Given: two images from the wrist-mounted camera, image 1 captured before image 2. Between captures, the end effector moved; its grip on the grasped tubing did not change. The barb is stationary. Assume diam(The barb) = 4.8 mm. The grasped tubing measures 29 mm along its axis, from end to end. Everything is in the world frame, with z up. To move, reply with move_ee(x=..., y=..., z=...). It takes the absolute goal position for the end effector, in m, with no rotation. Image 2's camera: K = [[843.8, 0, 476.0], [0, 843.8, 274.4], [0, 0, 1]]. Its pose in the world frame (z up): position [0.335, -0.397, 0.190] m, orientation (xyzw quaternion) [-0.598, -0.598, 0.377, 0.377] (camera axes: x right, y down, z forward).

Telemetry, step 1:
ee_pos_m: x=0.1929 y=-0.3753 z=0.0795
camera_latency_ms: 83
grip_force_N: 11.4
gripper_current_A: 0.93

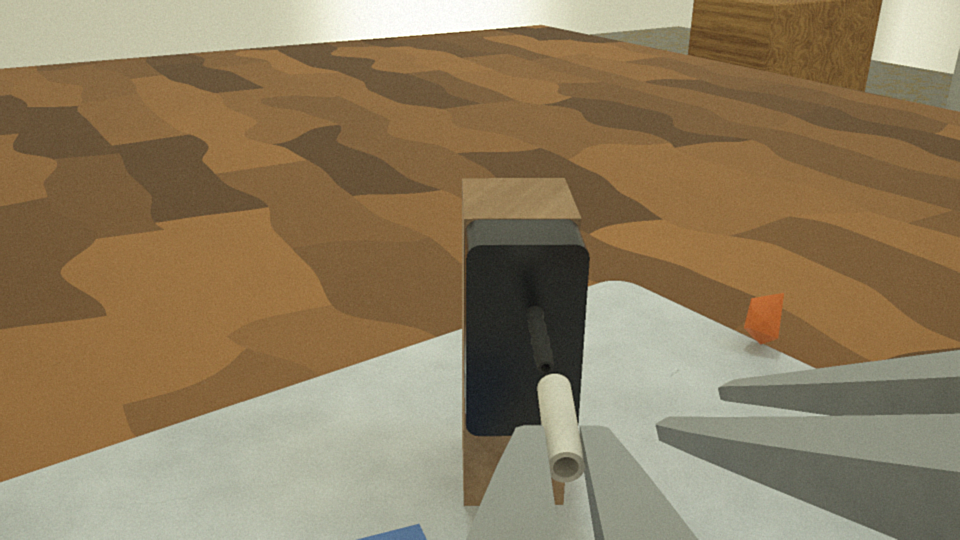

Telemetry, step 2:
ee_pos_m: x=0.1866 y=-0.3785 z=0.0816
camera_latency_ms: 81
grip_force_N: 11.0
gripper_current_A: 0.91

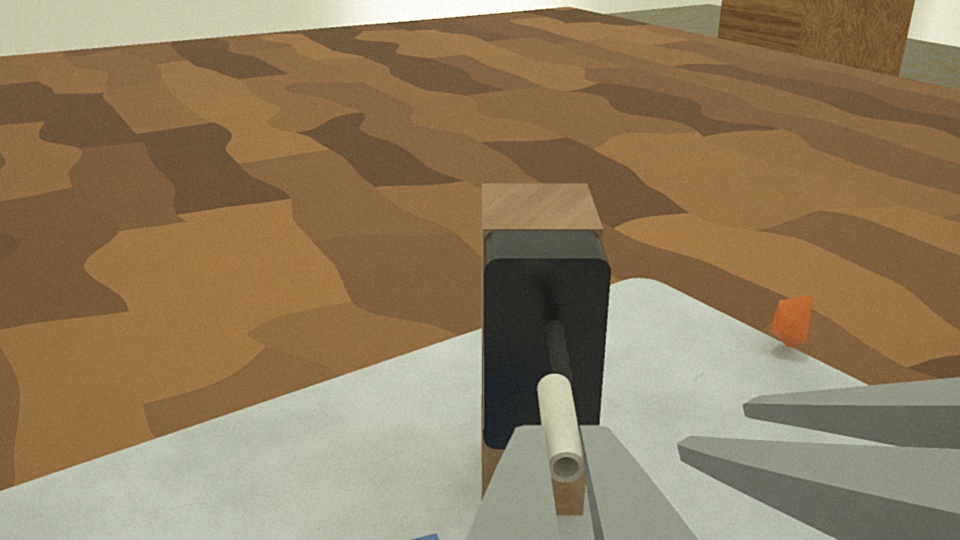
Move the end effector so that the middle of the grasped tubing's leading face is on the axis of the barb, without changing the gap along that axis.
move_ee(x=0.1866, y=-0.3760, z=0.0813)

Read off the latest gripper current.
0.91 A

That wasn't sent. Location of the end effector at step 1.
x=0.1929 y=-0.3753 z=0.0795
